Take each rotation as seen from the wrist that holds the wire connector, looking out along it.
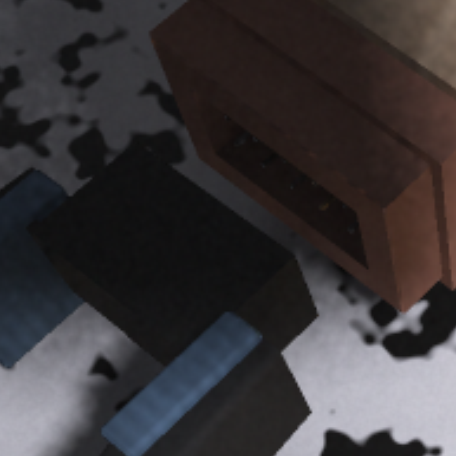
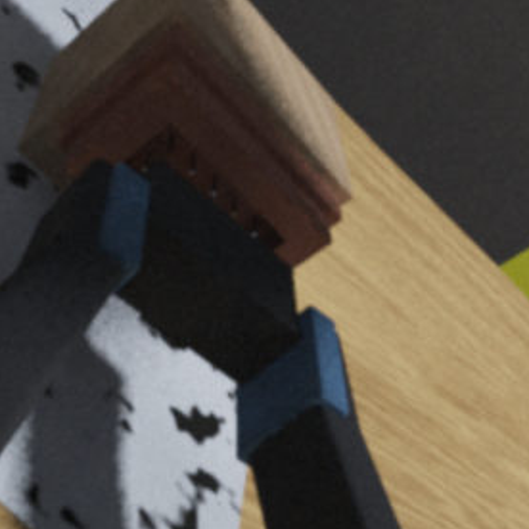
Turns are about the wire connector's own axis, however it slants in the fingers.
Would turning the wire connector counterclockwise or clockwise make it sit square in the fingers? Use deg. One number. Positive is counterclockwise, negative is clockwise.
+3

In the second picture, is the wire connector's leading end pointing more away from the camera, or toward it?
Away
